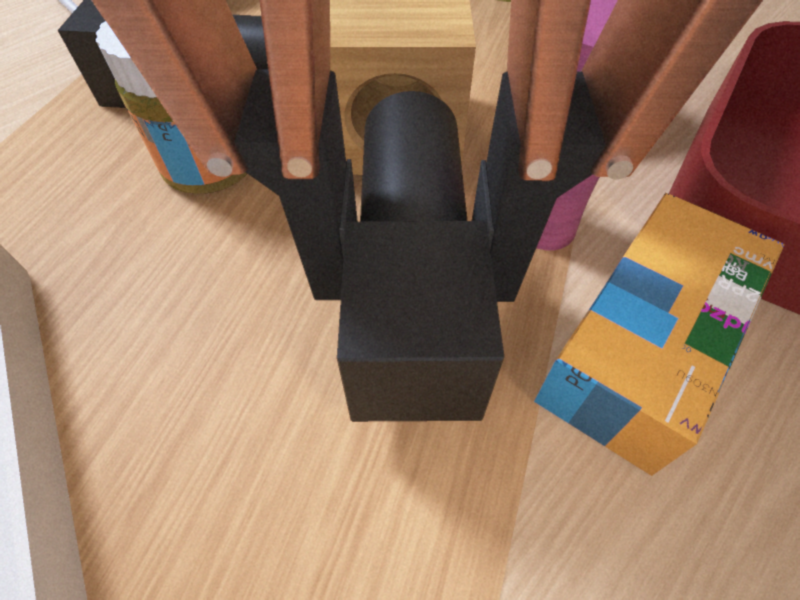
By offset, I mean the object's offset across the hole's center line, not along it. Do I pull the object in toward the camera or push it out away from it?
Push it out away from the camera, 2.3 mm.

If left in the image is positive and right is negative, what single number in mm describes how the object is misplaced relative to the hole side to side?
-5.0 mm

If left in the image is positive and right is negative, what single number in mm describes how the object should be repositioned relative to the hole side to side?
+5.0 mm
